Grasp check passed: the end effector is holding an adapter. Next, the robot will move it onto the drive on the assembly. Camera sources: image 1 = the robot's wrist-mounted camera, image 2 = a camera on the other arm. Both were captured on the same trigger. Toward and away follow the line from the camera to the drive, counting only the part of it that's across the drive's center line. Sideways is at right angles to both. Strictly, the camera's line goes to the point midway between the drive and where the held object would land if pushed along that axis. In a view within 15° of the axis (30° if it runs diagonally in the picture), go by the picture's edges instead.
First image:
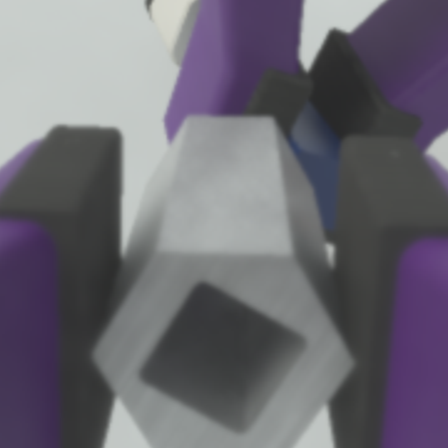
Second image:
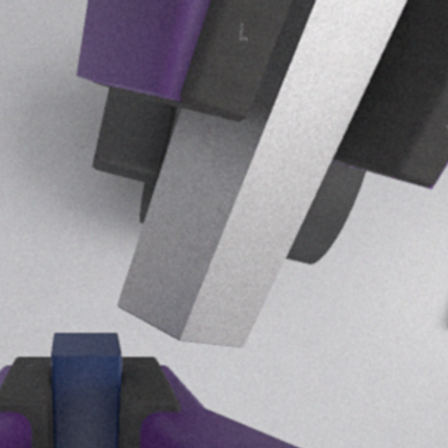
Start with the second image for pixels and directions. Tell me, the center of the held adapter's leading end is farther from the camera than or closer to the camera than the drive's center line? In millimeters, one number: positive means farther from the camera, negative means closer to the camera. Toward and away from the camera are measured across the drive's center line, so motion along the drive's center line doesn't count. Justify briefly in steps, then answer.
The second image: leading end at (179, 316), drive at (86, 343)
The first image: leading end at (229, 186), drive at (317, 191)
Let g be the gap along the axis, d the offset away from the second image's camera, and s the offset to the right in the second image
s ≈ 12.8 mm
In the second image it looks 3.8 mm out along the axis: 0.94 g + 0.35 d - 0.03 s = 3.8
In the first image it looks -8.6 mm across the axis (right is positive): -0.86 d - 0.51 s = -8.6
Solving: g = 3.6 mm, d = 2.4 mm
Answer: 2.4
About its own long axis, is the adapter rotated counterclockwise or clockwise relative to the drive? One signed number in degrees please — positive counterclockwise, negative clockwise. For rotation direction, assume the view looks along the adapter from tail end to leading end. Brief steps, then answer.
Across its leading end, its midline runs from (120, 296) to (239, 335)
Matched to the drive, that would run from (120, 299) to (237, 331)
So it's rolled about 10° clockwise
Answer: -10
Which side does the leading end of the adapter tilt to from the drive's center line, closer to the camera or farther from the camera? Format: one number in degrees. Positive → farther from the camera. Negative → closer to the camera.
2
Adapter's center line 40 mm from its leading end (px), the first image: (222, 343)
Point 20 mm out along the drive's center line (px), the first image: (373, 275)
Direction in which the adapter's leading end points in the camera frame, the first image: [0.04, -0.27, 0.96]
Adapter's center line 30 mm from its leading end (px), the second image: (273, 76)
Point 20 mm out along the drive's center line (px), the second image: (86, 192)
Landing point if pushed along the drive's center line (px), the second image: (177, 340)
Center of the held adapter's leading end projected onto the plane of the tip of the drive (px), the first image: (222, 172)
